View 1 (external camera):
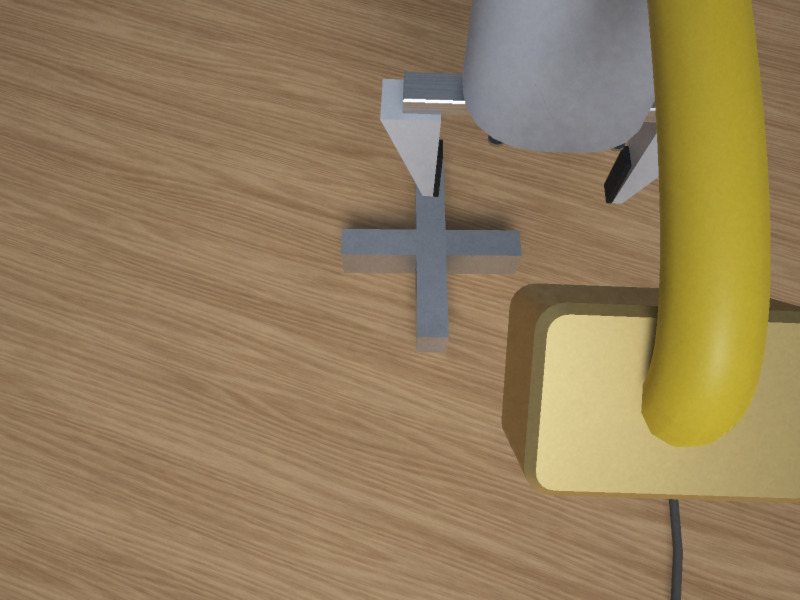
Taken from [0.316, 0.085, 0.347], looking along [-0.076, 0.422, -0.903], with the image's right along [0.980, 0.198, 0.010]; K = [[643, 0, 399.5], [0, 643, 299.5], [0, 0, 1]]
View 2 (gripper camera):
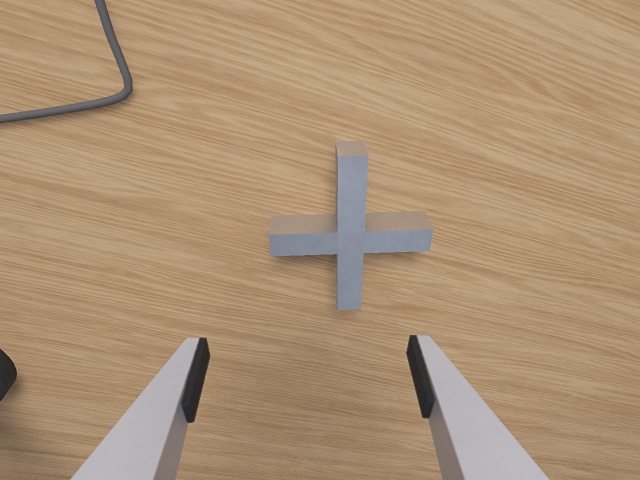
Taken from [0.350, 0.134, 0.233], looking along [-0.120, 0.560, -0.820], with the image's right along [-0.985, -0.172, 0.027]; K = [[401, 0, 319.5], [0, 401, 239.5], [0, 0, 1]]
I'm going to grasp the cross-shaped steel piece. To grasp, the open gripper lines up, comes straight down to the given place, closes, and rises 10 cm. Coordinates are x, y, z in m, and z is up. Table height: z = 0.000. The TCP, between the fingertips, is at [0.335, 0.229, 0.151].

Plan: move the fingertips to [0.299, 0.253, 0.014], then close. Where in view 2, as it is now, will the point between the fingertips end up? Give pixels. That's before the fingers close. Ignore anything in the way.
[358, 204]

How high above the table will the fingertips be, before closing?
0.014 m

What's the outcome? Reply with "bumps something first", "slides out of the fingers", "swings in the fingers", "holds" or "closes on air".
holds

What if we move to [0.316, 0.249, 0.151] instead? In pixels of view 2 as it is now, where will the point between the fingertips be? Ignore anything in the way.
[352, 388]

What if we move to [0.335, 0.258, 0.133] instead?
[297, 357]
